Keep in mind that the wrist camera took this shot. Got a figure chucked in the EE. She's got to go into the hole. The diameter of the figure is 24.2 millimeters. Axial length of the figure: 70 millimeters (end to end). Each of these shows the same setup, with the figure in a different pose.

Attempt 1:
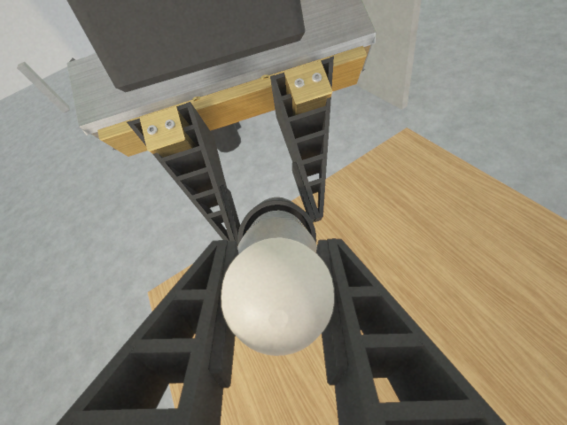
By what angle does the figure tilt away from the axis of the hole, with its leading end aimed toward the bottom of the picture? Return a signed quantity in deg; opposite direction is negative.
0
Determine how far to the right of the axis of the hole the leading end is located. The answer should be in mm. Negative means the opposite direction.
0
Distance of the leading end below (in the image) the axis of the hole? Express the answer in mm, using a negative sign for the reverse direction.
0

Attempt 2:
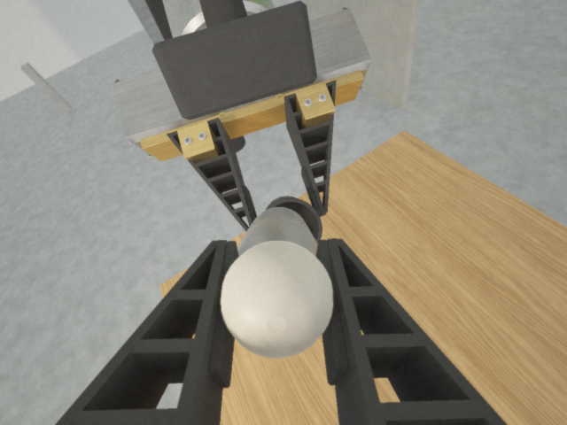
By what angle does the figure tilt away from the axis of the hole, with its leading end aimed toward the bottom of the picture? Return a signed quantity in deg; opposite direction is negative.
-2
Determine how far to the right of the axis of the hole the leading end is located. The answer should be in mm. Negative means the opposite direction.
-6
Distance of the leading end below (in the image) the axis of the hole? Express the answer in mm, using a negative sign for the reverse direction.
-1

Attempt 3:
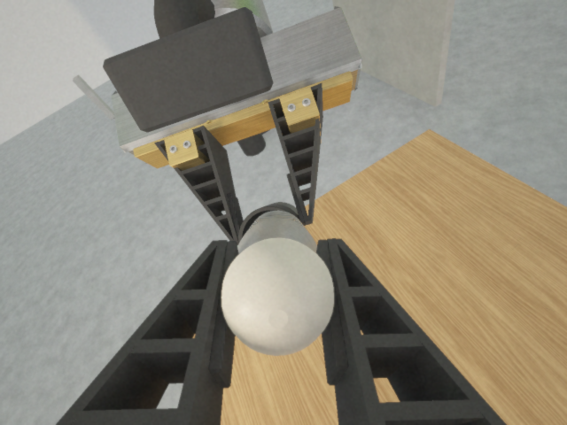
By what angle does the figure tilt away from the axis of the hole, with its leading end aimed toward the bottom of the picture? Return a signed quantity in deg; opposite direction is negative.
0
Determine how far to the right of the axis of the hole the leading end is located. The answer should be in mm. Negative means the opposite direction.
6
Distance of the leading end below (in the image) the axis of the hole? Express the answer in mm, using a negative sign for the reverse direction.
-4

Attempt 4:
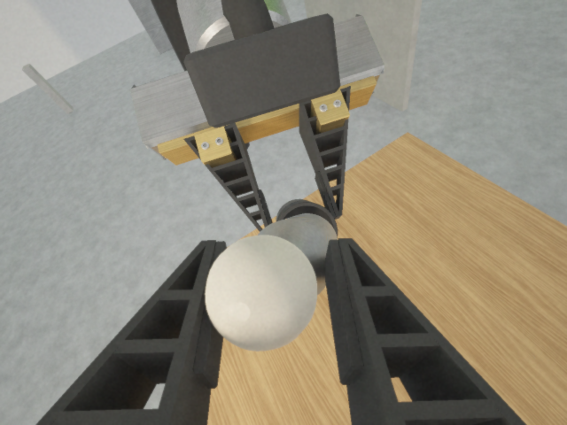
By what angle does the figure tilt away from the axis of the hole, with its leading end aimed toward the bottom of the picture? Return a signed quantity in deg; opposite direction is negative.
2
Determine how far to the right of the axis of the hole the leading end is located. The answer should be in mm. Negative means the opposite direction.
-3
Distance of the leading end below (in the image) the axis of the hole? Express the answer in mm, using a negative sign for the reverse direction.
-1

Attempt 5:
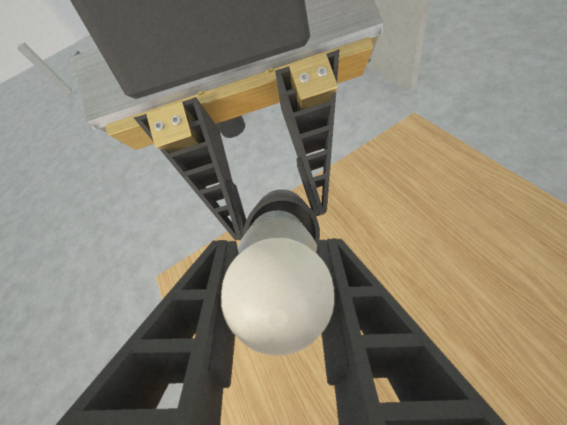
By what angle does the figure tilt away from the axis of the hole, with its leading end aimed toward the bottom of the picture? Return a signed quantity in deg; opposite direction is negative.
3
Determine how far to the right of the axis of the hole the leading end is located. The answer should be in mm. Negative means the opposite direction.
-2
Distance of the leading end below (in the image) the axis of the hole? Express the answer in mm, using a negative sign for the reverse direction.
1

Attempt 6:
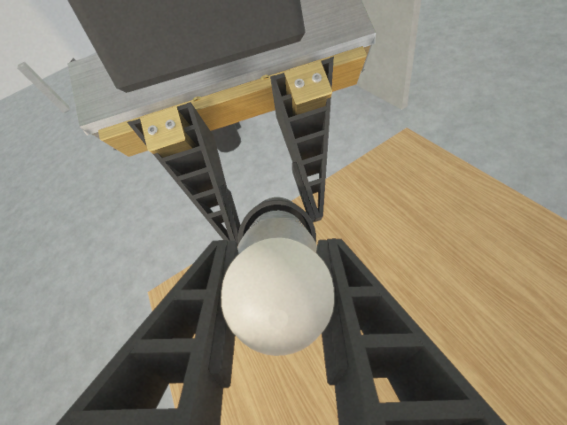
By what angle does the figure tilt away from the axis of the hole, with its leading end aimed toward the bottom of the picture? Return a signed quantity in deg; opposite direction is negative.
0
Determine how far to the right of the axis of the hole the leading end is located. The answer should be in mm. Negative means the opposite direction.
0
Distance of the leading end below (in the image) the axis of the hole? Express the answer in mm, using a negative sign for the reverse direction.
0

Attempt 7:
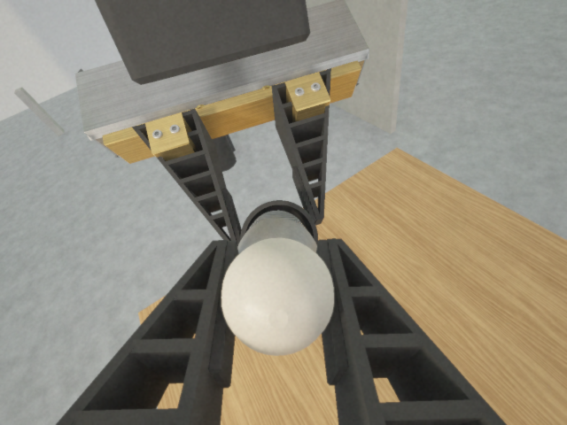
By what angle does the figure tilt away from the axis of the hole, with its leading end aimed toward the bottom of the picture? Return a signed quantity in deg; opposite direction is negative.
-5
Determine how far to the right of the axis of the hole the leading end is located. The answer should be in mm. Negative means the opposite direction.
-1
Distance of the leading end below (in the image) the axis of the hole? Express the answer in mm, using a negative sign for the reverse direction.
0

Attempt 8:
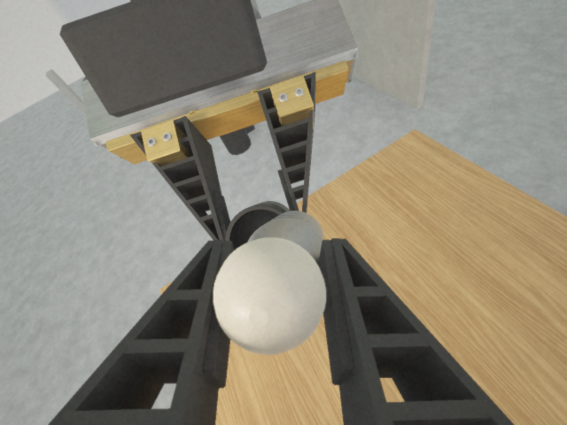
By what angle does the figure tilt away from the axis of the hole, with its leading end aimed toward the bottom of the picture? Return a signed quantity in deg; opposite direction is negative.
0
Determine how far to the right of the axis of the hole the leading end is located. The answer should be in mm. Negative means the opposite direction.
15
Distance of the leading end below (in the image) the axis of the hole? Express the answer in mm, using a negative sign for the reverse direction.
-3
